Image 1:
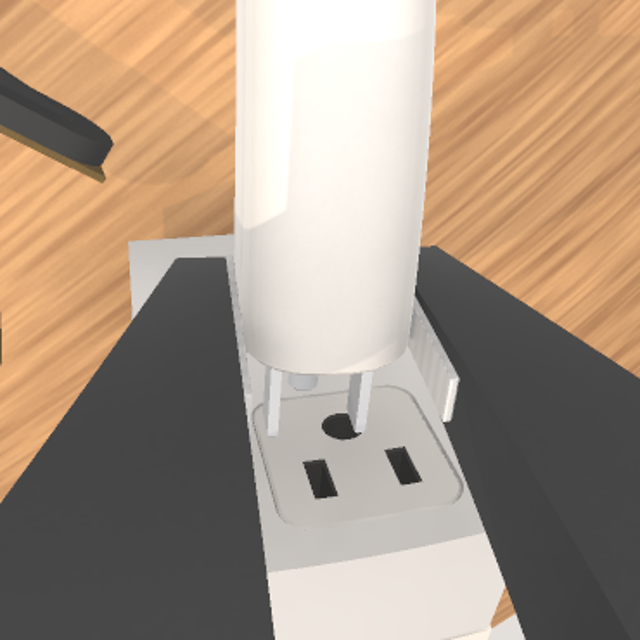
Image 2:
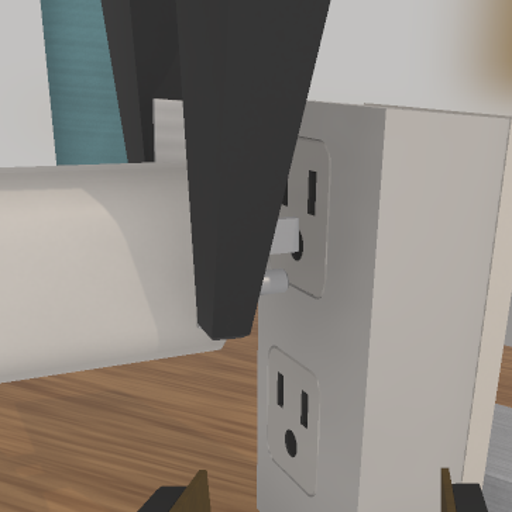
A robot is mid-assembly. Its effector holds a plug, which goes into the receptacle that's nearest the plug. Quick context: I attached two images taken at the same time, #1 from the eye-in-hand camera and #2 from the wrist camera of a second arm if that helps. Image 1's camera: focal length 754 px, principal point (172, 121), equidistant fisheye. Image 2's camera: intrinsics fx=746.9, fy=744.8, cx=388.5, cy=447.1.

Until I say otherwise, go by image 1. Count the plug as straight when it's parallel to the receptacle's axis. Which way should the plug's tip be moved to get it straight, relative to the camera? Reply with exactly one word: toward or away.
away
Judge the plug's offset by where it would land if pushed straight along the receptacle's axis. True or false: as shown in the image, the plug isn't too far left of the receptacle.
False
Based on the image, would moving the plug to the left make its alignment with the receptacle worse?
Yes
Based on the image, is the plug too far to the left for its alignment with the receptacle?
Yes
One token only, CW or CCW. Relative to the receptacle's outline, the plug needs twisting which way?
CCW
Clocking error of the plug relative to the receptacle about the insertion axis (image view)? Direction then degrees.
CW 5.0 deg
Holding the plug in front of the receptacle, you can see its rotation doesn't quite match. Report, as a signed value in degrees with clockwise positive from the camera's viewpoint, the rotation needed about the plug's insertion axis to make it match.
-5.0 degrees
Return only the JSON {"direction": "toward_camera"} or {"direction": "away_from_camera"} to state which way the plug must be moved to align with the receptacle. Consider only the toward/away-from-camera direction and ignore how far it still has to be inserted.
{"direction": "toward_camera"}
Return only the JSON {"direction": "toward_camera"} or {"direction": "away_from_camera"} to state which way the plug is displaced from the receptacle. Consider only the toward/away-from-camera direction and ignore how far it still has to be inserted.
{"direction": "away_from_camera"}
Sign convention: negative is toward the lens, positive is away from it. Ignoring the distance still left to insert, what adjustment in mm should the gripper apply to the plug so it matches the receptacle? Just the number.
-4
